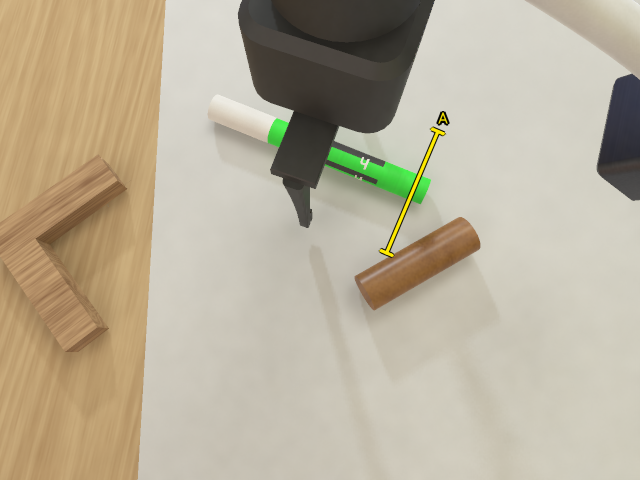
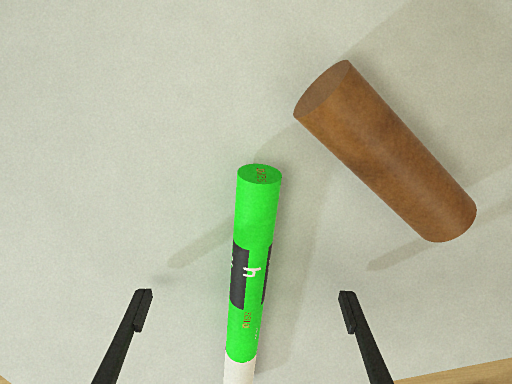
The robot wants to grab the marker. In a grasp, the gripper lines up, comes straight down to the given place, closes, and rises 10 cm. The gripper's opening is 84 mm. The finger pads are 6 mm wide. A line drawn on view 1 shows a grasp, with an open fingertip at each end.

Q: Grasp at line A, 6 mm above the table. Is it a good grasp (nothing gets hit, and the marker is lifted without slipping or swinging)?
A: No.
